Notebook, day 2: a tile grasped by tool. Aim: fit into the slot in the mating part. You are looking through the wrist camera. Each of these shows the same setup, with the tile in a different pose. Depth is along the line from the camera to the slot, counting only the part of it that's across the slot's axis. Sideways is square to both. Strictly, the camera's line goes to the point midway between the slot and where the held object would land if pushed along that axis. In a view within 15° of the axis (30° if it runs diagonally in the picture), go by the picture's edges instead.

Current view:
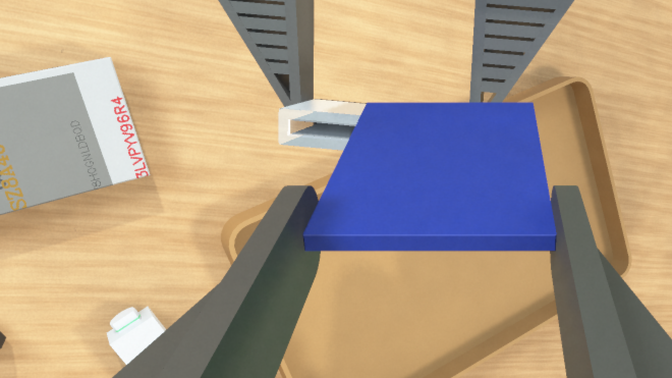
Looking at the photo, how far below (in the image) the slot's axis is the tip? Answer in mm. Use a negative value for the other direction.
-7
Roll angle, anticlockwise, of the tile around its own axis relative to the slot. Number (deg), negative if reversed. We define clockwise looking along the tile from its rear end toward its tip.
4
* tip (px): (450, 108)
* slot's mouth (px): (369, 134)

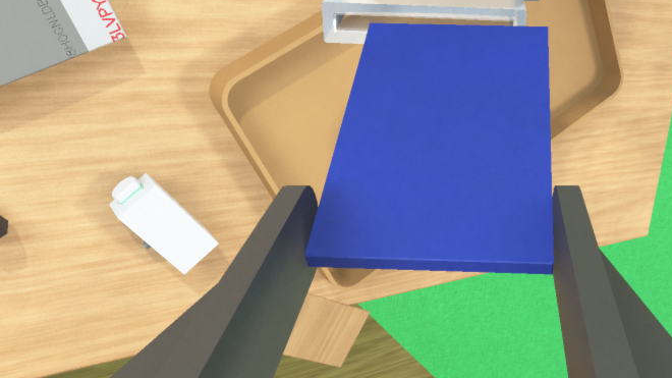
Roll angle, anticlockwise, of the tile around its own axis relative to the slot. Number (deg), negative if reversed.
3
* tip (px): (458, 30)
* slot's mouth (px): (424, 26)

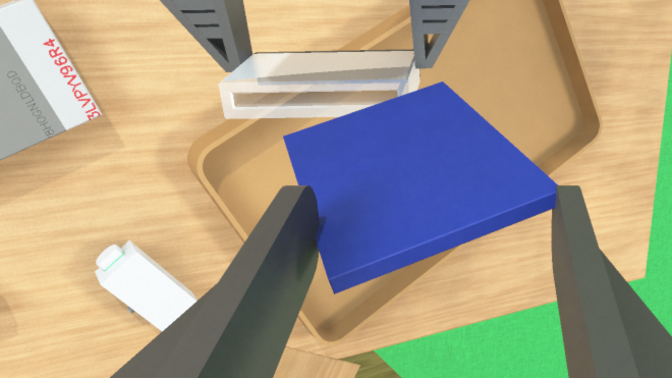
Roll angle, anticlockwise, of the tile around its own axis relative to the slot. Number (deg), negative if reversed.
12
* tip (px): (366, 113)
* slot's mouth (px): (315, 99)

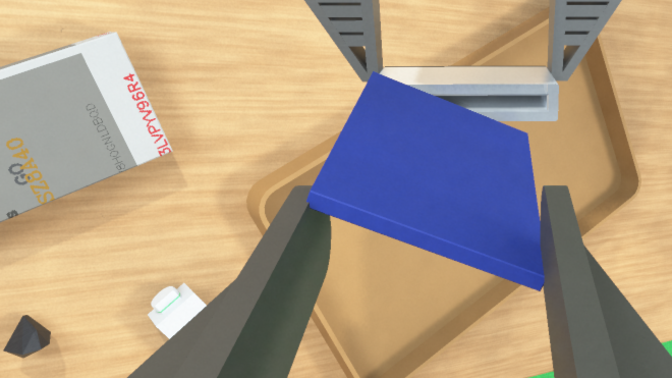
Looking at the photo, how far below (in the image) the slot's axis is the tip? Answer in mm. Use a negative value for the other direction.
0
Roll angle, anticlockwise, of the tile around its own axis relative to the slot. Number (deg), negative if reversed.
-23
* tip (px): (449, 108)
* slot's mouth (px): (464, 103)

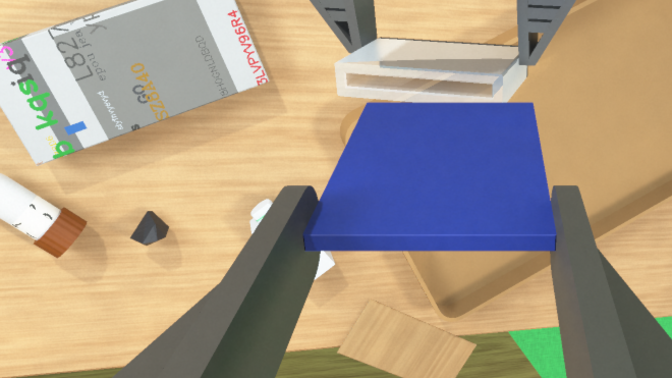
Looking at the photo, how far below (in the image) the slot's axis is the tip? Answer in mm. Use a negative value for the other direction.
1
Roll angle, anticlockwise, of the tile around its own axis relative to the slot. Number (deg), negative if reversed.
0
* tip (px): (450, 108)
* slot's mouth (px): (417, 85)

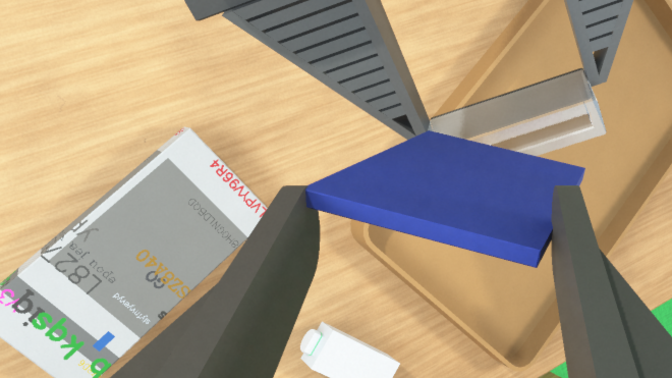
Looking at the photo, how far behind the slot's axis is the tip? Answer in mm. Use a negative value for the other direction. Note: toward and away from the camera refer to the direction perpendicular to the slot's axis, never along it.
0
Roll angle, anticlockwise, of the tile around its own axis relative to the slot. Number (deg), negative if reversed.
-29
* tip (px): (504, 154)
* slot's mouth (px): (513, 145)

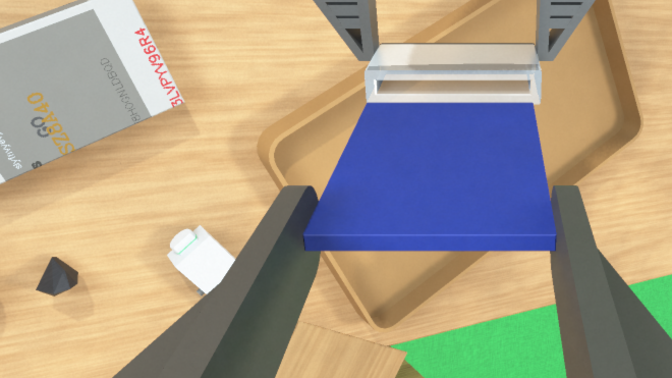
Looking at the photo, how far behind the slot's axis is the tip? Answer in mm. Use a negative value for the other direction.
0
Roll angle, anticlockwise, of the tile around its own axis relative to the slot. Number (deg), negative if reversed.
0
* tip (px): (450, 108)
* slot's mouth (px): (453, 87)

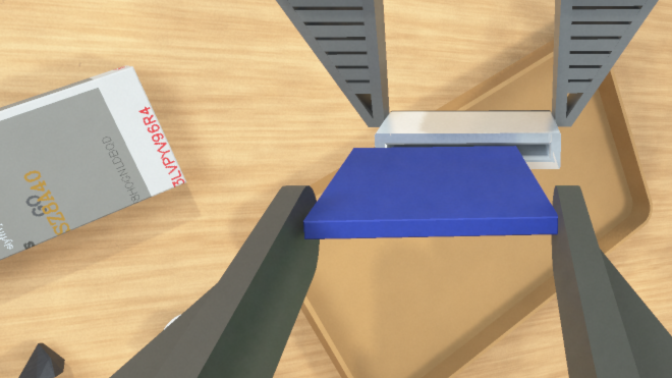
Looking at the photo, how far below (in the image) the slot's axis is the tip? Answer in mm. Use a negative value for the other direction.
0
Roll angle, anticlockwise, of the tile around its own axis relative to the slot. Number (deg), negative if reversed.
0
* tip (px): (435, 152)
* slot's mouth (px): (467, 151)
